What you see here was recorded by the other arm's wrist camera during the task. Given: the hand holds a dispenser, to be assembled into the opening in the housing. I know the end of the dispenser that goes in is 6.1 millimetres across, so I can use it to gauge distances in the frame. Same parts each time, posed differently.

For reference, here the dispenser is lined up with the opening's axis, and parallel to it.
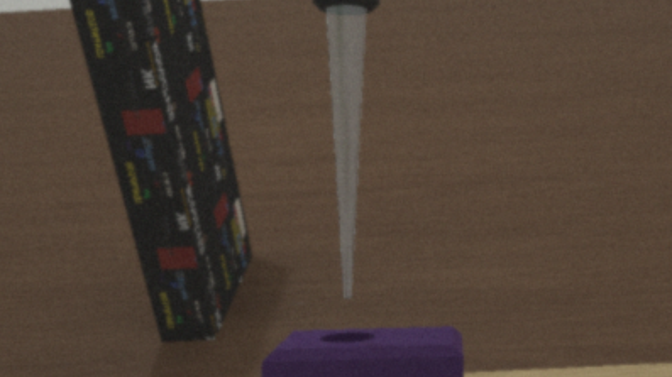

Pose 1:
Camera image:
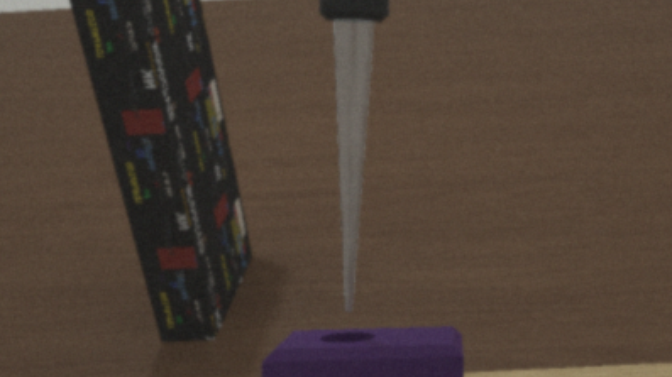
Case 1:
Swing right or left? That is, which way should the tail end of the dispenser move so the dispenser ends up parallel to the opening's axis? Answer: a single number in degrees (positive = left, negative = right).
1
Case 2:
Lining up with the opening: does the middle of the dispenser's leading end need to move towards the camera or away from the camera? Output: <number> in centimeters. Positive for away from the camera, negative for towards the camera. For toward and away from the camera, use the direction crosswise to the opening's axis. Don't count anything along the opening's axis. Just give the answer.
-0.2
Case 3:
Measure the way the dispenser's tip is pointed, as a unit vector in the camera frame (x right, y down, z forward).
[-0.02, 1.00, 0.03]

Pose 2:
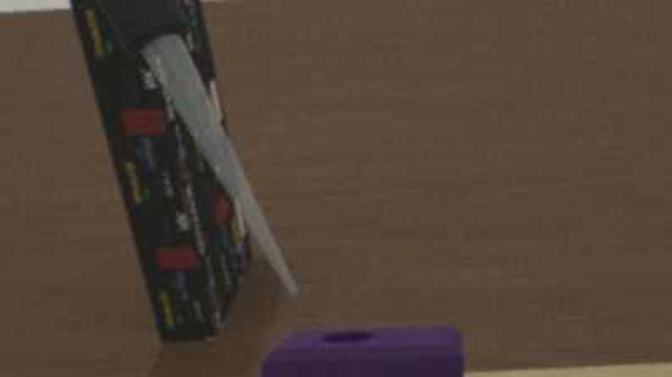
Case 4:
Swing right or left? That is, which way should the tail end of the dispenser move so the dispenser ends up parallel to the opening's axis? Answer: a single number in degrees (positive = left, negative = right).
-28
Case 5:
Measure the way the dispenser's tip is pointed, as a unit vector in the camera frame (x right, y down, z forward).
[0.50, 0.86, -0.13]

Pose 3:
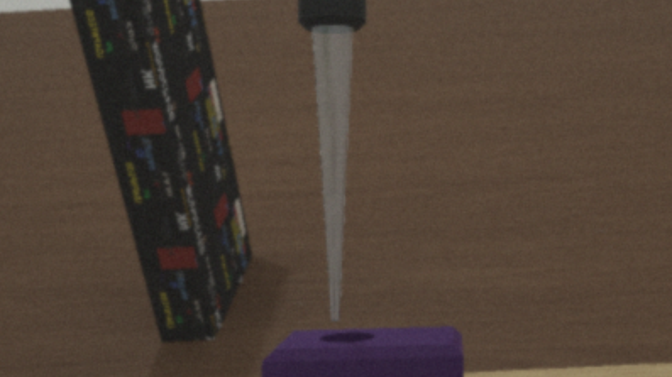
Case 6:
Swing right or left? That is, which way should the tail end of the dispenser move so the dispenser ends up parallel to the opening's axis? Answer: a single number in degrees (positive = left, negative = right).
0
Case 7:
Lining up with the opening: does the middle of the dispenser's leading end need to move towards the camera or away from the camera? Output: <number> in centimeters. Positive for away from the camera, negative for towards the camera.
0.0
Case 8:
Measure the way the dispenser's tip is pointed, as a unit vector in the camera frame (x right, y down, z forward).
[0.03, 0.99, -0.10]

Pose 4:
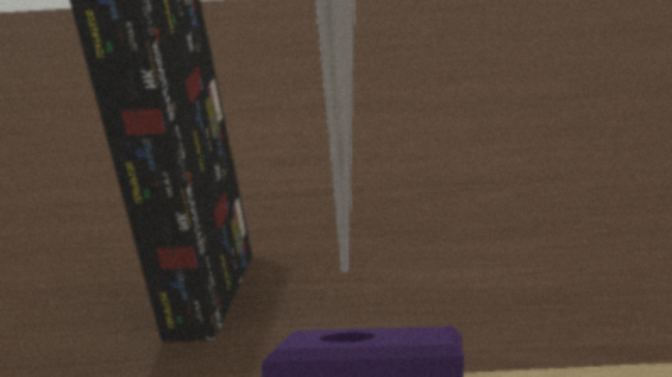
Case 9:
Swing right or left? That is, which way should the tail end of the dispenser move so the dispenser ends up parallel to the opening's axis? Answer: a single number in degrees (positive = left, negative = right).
-2
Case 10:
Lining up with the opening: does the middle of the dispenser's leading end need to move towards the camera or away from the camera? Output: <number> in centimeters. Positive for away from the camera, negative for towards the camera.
0.5
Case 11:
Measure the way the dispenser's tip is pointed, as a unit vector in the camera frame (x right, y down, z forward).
[0.06, 0.99, -0.12]

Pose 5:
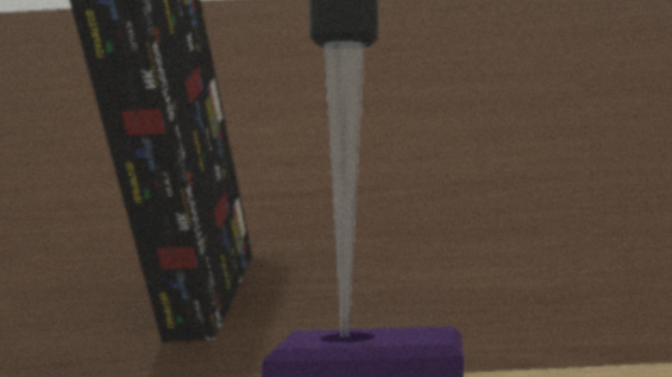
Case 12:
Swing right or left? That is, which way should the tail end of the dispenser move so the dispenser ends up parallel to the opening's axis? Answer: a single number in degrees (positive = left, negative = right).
0
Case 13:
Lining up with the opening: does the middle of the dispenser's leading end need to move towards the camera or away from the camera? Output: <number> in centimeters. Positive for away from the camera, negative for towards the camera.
0.0
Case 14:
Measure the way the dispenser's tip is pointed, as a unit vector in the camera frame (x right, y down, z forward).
[0.02, 1.00, -0.10]

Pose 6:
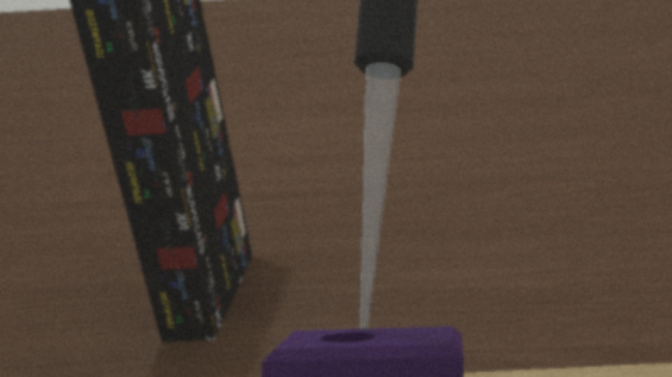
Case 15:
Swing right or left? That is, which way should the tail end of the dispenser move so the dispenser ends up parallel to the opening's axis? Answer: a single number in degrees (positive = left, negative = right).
5
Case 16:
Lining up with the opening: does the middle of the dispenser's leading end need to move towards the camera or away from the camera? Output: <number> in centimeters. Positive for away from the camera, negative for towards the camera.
-0.5
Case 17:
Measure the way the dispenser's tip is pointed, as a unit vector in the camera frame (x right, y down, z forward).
[-0.03, 0.93, -0.36]
